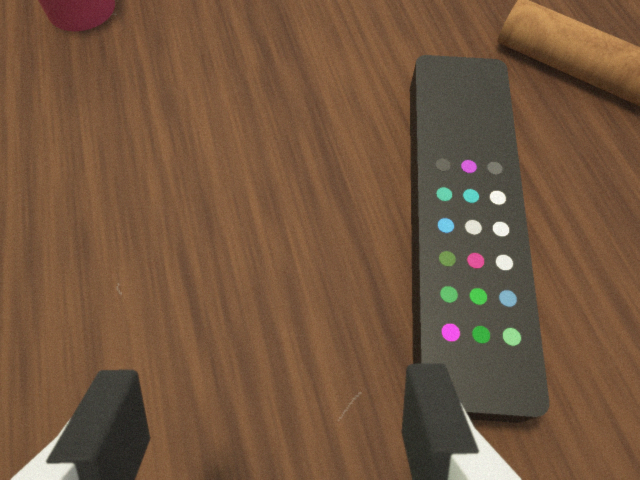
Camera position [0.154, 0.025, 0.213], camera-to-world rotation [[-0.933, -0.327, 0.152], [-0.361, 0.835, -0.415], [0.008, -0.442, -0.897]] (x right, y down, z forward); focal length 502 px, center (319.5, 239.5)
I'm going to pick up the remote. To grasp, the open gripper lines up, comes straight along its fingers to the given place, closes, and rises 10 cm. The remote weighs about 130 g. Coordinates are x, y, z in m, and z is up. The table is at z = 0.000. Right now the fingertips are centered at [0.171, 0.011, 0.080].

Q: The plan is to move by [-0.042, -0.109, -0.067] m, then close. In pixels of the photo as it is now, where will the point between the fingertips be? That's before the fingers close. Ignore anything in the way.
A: [467, 226]

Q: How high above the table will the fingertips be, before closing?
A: 0.013 m

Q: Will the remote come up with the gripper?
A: Yes.

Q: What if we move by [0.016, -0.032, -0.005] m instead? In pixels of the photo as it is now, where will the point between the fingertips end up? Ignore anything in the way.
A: [269, 280]

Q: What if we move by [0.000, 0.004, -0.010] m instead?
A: [271, 424]

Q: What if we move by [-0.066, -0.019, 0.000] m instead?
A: [548, 428]

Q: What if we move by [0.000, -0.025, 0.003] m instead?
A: [310, 312]

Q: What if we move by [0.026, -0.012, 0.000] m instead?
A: [206, 325]

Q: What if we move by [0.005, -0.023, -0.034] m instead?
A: [296, 346]

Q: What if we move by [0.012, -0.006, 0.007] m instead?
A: [239, 359]
